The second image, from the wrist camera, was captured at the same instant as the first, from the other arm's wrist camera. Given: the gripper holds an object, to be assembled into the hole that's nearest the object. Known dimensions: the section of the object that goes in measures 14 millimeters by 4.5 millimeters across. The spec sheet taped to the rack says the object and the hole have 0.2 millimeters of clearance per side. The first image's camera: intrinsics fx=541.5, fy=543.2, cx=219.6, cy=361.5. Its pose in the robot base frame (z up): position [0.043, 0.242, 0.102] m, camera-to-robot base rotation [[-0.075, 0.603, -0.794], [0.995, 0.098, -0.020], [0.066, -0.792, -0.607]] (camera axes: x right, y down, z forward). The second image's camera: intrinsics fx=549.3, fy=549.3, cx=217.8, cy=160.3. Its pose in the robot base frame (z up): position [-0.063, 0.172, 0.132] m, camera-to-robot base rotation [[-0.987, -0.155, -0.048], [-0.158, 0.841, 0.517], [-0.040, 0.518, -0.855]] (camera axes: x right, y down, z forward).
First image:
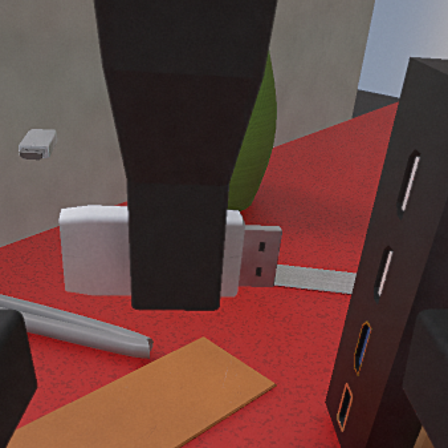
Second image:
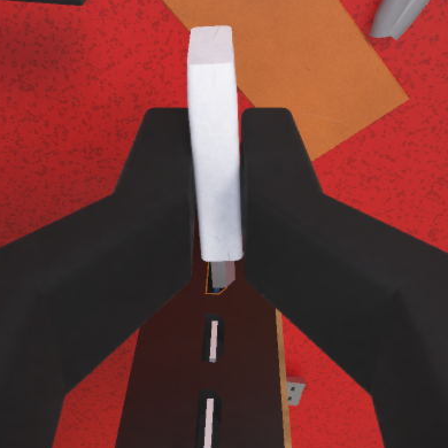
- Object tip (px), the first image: (276,255)
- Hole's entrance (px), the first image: (381,273)
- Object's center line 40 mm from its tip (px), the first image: (101,251)
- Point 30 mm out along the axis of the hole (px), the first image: (257,271)
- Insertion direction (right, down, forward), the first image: [0.99, 0.00, 0.11]
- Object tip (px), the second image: (223,263)
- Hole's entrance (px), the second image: (213,336)
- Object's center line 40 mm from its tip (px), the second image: (213,89)
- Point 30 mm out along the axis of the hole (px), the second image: (213,238)
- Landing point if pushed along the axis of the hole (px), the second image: (223,347)
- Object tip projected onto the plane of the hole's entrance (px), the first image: (381,258)
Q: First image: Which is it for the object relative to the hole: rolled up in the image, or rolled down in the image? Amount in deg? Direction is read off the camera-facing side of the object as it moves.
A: Up, 2 degrees
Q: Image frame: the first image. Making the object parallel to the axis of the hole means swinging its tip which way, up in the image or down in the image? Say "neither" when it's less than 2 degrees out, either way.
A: neither
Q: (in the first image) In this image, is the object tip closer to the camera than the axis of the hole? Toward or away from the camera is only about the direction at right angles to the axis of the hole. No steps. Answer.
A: No
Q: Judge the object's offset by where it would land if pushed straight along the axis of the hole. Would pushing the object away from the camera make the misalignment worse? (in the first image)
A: Yes
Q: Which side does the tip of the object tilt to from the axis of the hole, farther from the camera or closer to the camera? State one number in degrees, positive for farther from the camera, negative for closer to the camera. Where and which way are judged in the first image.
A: +3
